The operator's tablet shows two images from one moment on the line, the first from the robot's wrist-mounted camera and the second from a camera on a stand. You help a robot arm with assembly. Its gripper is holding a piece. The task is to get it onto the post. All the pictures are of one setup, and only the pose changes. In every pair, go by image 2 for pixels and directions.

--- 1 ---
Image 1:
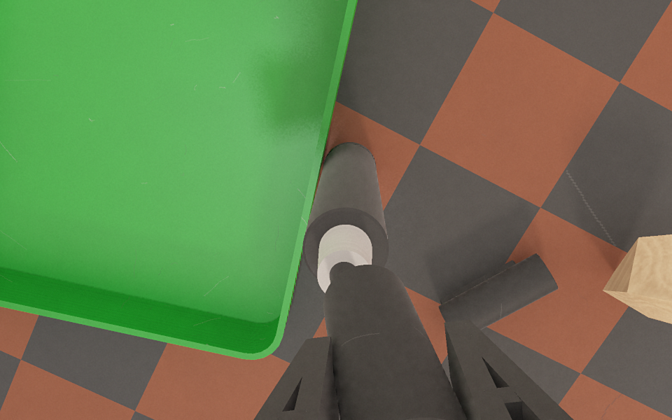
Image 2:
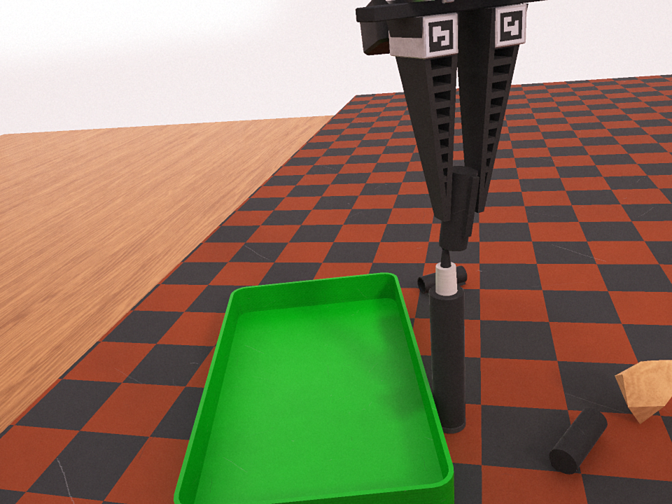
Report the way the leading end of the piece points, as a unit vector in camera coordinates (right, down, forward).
[-0.03, 0.91, 0.42]

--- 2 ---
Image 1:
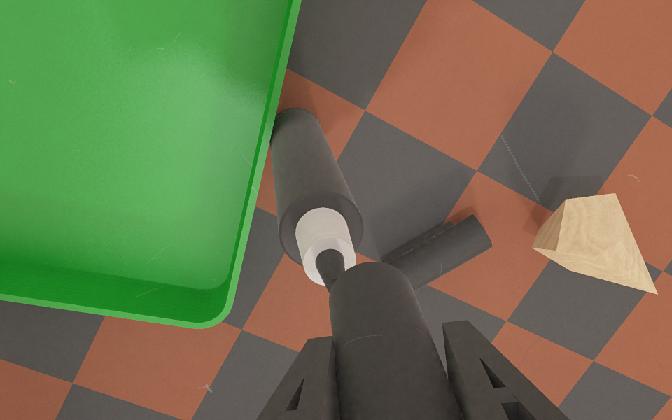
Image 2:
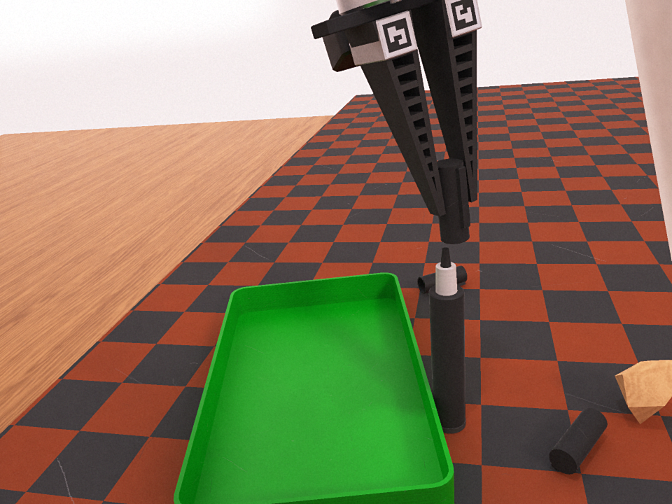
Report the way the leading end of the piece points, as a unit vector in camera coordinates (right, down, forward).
[0.17, 0.90, 0.40]

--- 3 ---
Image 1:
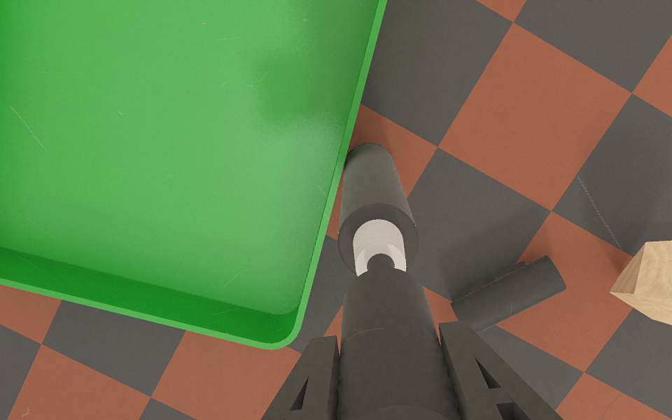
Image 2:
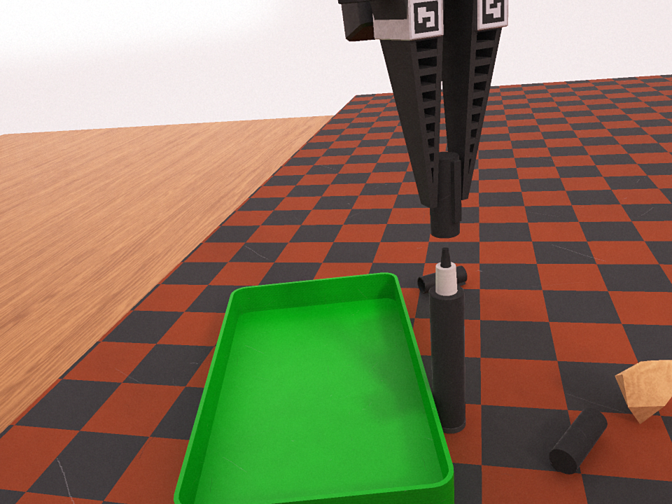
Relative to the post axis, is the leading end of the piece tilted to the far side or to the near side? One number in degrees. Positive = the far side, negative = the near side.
0
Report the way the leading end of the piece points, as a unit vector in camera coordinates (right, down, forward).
[0.10, 0.91, 0.40]
